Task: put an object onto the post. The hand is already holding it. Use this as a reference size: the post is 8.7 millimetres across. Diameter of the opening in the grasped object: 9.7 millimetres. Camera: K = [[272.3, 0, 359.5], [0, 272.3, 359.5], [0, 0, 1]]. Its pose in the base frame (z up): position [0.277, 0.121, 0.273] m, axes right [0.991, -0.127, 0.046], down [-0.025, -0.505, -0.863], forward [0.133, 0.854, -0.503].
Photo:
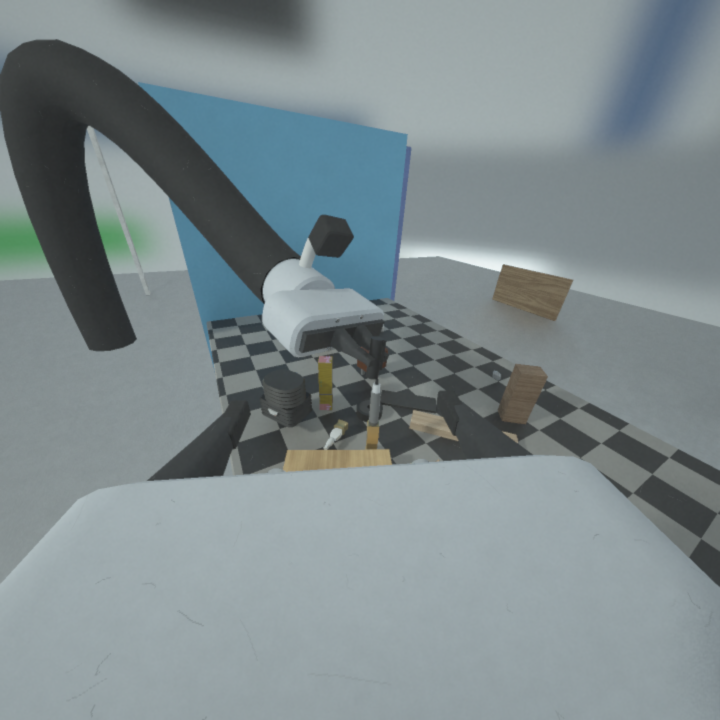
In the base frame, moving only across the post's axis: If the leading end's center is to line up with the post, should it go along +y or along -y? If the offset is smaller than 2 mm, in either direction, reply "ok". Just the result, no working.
+y
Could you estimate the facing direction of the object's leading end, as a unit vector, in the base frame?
[-0.09, -0.16, -0.98]
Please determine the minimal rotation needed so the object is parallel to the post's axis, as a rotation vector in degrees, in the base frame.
[3, -4, 0]
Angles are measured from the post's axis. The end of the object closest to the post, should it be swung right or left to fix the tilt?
It should be swung right.
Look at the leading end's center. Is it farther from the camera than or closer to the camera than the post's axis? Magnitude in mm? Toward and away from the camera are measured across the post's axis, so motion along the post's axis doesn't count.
Can't tell exactly from this view: probably between 22.0 mm closer and 12.0 mm closer. A closer look or another angle would help.
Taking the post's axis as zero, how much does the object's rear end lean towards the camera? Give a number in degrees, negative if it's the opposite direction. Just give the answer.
-4
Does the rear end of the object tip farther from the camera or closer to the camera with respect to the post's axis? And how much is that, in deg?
Farther, 4°
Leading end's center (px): (371, 377)
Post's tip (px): (377, 379)
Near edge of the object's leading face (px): (371, 379)
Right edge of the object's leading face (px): (378, 377)
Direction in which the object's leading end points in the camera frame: [-0.12, 0.93, 0.35]
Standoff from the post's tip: 12.0 mm
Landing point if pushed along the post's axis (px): (371, 387)
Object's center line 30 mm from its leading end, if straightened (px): (373, 348)
